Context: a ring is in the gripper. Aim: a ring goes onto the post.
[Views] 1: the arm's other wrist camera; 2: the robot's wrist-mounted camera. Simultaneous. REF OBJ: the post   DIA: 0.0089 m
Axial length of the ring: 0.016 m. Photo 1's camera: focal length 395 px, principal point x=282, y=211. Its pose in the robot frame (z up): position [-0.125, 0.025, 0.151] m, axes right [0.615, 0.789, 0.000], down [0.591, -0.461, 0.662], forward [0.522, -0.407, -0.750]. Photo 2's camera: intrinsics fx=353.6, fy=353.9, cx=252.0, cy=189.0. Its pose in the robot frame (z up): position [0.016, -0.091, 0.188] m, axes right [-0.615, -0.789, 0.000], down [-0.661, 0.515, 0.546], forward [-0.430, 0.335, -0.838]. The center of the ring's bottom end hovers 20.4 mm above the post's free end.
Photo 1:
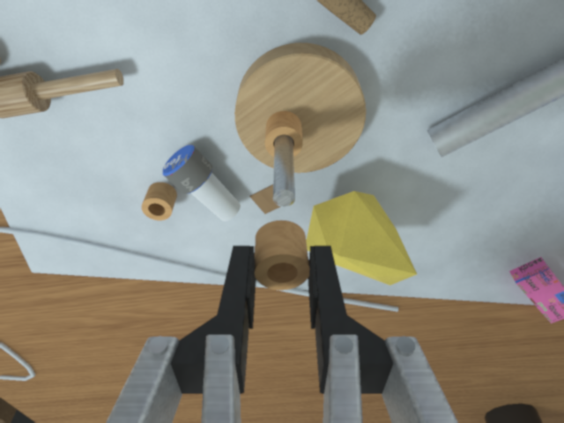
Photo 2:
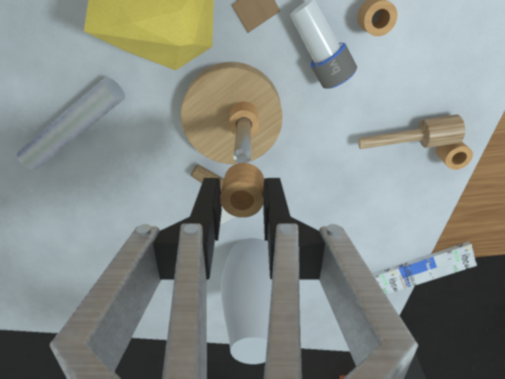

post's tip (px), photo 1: x=284, y=201
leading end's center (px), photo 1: x=280, y=238
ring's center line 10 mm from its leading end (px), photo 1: x=281, y=259
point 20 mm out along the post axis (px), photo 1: x=284, y=237
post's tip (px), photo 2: x=242, y=158
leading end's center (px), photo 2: x=244, y=179
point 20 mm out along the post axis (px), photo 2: x=241, y=179
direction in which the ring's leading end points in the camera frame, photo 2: [0.05, -0.55, 0.83]
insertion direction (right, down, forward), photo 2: [0.00, -0.55, 0.84]
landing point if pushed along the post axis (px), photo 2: x=245, y=158
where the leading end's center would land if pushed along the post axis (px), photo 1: x=280, y=201
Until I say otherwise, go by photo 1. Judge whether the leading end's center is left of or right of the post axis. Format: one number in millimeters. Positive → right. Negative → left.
-1.5
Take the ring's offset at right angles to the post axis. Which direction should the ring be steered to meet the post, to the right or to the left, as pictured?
It should be steered to the right.
